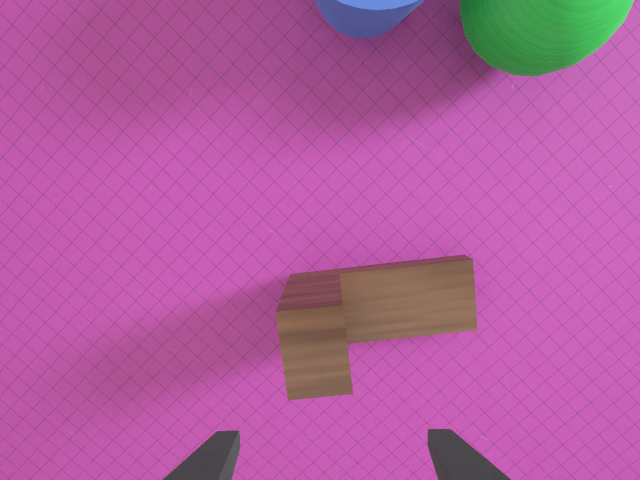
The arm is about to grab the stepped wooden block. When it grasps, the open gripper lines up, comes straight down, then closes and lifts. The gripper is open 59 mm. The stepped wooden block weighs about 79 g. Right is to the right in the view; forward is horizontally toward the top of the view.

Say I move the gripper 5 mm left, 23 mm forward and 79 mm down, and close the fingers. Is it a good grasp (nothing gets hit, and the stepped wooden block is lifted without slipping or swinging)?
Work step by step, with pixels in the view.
Open fingertips: [261, 296] and [380, 294]
Their height above the table: 45 mm
Way in: clear.
The fingers overlap it by 25 mm from their tips.
Width at the pads: 29 mm
Once gripped, the pads press on it head-on.
Weight: about 79 g
Center of mass: [350, 315], 26 mm horizontally from the middle of where it's gripped
The pads can hold that.
Answer: Yes

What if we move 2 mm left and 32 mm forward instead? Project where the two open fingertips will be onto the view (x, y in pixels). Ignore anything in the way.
[230, 341] and [425, 339]
